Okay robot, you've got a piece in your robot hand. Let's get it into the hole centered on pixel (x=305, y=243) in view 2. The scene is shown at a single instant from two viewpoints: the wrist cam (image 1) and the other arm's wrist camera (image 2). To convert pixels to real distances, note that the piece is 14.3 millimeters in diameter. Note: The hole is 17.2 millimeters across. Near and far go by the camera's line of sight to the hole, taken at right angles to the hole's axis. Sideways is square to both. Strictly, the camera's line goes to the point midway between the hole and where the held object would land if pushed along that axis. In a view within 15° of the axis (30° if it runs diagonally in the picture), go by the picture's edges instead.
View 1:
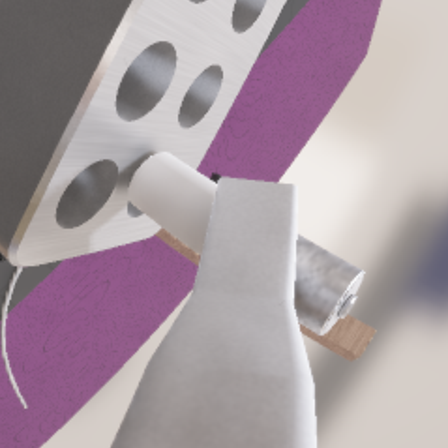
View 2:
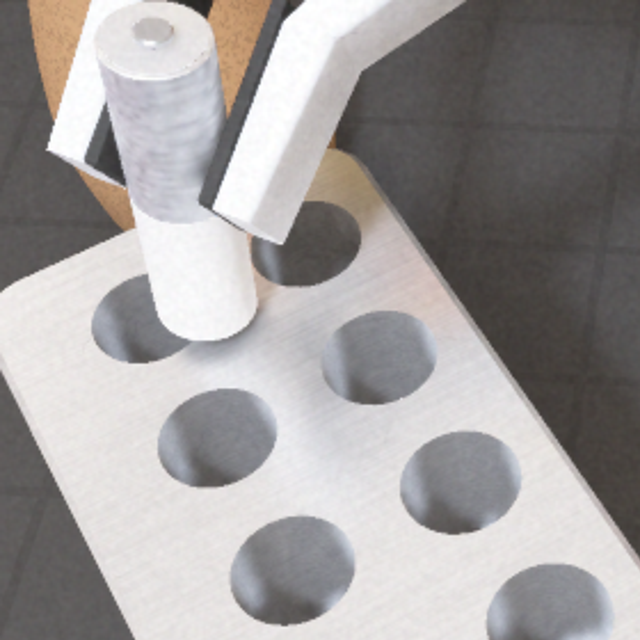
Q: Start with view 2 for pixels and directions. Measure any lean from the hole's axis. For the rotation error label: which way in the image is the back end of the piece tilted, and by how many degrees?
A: Right, 10°

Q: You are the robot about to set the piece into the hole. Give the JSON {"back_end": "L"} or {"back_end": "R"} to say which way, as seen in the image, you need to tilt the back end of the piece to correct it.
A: {"back_end": "L"}

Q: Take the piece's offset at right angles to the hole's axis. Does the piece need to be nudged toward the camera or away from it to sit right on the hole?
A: Away from it

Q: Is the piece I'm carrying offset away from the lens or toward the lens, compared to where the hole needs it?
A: It's offset toward the lens.

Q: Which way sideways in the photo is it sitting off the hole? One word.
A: left

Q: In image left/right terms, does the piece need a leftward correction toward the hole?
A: No
